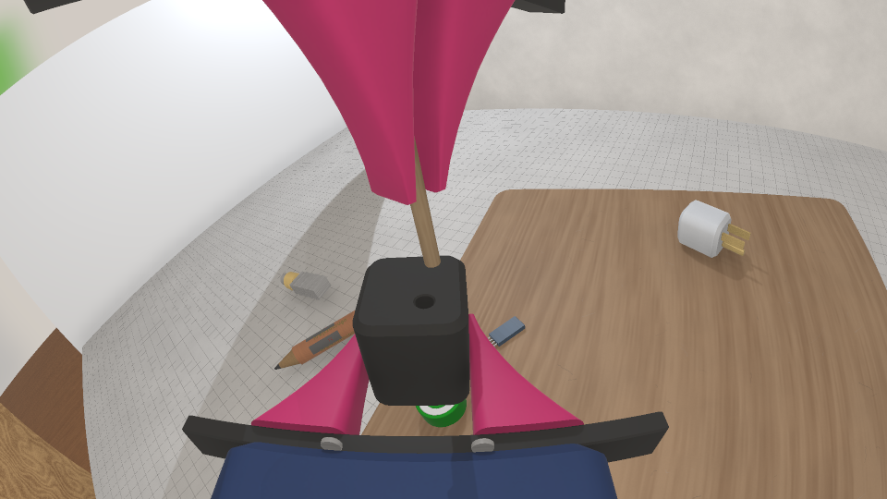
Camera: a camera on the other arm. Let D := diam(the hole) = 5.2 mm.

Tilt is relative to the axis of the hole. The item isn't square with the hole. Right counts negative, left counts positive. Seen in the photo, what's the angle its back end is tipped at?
6°
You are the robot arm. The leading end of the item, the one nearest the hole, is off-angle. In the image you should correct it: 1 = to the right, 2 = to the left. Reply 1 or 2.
2
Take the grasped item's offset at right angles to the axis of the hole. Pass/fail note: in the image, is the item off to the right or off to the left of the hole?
Off to the right
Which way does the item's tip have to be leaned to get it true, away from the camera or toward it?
Toward
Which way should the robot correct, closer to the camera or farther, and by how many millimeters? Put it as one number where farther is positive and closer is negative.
-2.2 mm
